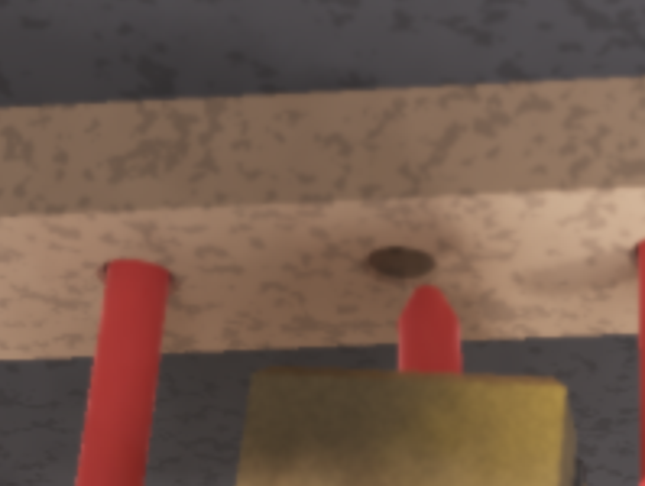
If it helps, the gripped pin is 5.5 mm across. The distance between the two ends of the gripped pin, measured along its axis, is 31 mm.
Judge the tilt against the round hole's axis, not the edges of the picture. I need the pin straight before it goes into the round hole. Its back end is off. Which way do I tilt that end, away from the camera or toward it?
Away from the camera.

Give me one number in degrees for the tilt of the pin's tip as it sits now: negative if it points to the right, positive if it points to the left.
+4.4°

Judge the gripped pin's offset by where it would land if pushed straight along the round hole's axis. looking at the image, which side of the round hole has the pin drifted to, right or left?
right

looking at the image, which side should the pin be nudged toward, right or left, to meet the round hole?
left

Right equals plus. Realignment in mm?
-2 mm
